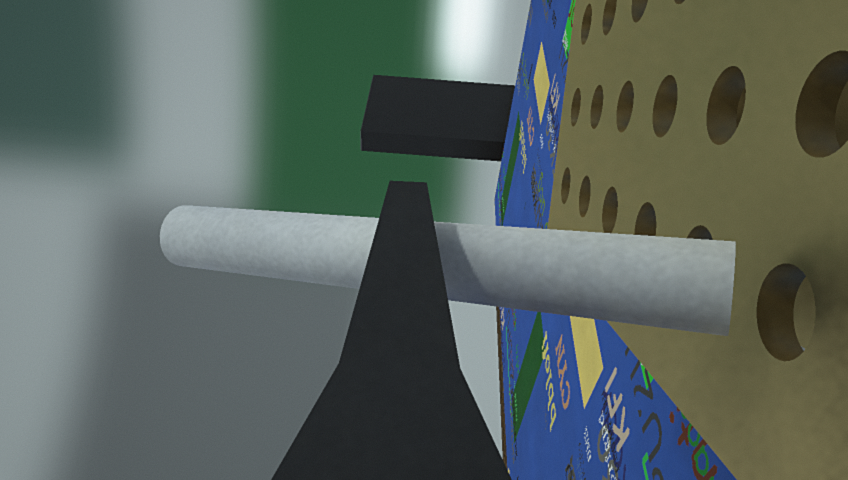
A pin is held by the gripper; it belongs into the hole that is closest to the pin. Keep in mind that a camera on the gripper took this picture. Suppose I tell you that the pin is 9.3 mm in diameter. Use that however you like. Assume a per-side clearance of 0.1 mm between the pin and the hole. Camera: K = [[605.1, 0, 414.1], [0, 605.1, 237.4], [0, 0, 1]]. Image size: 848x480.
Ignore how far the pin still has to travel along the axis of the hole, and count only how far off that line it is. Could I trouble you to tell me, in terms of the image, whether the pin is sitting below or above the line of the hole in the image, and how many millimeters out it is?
Above, 1.9 mm

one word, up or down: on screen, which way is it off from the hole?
up

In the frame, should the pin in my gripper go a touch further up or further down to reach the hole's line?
down

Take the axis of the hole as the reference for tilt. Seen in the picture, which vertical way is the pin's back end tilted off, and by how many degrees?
Up, 2°

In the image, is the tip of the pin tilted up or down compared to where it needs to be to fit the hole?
down

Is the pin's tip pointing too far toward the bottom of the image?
Yes

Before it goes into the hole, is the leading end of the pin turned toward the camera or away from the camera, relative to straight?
toward

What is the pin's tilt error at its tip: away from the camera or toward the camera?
The tip is off by 26° toward the camera.

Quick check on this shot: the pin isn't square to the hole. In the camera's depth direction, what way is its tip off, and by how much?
Toward the camera, 26°
